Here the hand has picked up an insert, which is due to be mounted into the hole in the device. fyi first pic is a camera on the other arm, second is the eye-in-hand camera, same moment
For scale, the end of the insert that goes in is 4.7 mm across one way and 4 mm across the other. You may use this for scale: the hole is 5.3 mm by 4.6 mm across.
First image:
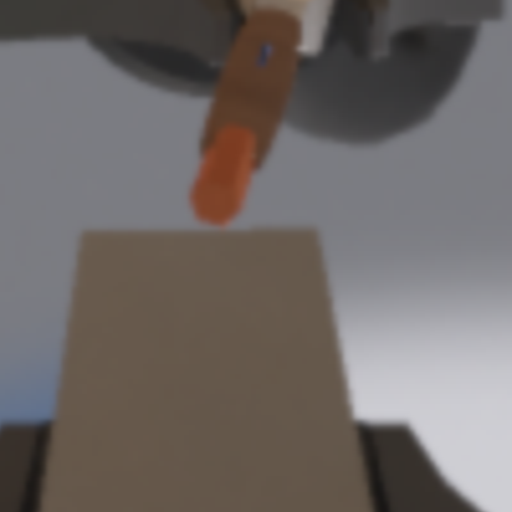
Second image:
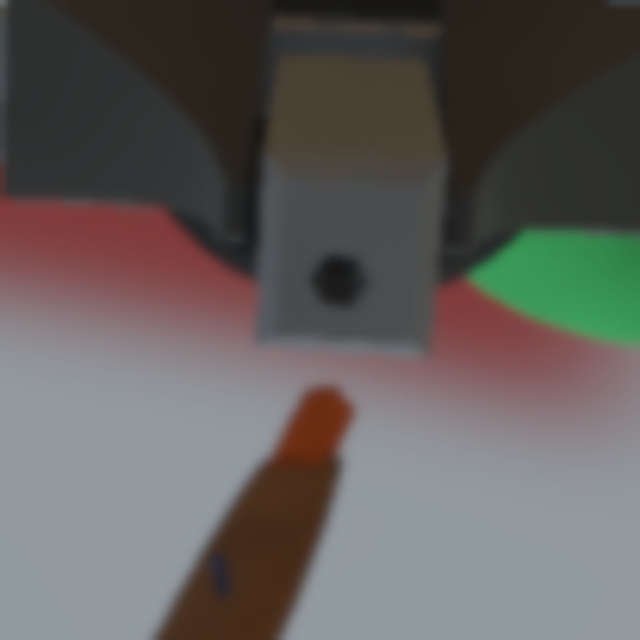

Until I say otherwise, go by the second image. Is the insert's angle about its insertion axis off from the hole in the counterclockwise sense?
Yes.
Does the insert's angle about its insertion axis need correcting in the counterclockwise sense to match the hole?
No.
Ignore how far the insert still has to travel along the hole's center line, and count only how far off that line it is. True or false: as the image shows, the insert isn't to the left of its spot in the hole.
False
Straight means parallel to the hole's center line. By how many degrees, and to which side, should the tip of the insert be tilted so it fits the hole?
9.6° to the left
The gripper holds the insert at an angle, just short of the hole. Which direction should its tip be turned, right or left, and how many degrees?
Left, 9.6 degrees
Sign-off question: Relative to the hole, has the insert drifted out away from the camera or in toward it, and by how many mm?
Out away from the camera, 1 mm
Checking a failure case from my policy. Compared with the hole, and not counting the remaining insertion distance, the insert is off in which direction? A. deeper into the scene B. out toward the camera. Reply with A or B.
A
